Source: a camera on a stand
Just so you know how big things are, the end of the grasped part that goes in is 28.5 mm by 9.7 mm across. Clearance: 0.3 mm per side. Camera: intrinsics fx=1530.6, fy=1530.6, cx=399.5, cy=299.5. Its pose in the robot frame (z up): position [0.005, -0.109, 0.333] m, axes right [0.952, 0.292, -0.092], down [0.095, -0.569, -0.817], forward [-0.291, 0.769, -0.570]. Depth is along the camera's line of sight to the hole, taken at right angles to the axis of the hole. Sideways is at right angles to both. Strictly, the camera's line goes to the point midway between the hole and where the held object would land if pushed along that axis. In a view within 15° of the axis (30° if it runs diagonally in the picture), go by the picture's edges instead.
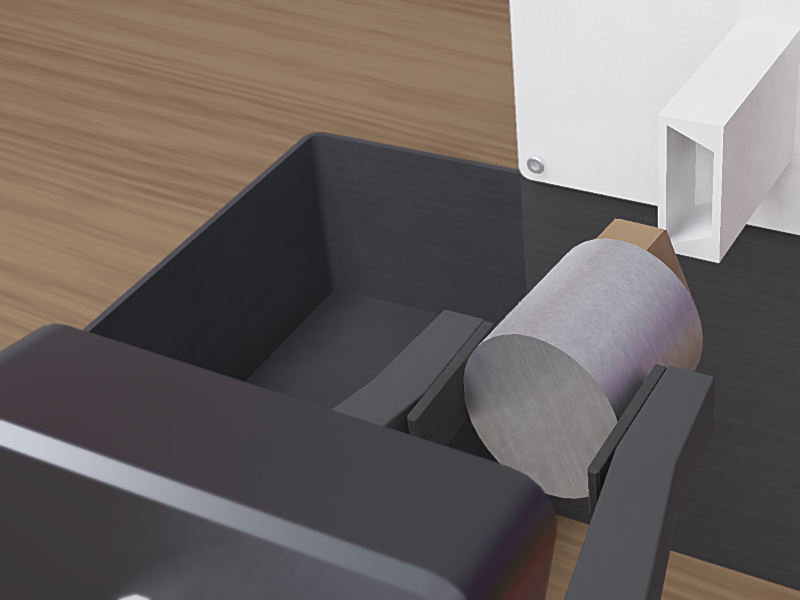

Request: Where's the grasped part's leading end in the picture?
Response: (662, 275)
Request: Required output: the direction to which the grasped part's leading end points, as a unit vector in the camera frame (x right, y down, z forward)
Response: [0.53, -0.49, 0.70]
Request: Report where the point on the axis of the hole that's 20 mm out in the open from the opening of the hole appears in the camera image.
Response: (652, 238)
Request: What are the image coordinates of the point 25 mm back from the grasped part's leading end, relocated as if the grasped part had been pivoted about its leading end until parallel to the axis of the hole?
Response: (612, 343)
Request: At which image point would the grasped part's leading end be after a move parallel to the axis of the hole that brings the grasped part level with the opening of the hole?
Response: (705, 216)
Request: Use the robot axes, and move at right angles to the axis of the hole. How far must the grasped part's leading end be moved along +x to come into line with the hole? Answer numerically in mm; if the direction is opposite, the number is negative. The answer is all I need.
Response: -3.7
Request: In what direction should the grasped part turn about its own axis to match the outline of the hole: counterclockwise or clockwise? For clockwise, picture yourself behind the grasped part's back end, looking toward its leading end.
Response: Clockwise
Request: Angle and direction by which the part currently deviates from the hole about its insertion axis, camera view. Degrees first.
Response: 23° counterclockwise
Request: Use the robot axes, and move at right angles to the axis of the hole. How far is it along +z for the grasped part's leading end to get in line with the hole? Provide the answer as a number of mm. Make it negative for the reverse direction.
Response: 5.5
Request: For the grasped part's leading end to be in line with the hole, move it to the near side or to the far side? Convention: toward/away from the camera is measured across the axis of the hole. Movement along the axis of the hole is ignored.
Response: Near side
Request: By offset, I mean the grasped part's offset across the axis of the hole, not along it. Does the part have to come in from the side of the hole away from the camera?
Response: Yes
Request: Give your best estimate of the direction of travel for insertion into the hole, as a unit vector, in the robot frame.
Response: [0.23, 0.97, 0.00]
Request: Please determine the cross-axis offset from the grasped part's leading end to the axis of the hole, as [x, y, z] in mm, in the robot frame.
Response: [-3.7, 0.9, 5.5]
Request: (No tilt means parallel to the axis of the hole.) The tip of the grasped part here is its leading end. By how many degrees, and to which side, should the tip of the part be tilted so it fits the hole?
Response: 3° to the left
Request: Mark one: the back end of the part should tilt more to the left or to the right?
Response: right
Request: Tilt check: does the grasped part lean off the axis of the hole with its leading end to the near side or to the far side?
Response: Far side
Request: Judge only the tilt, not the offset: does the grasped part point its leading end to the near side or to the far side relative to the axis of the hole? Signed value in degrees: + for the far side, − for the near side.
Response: 2
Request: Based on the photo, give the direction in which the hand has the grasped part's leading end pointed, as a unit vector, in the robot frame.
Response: [0.25, 0.97, -0.05]
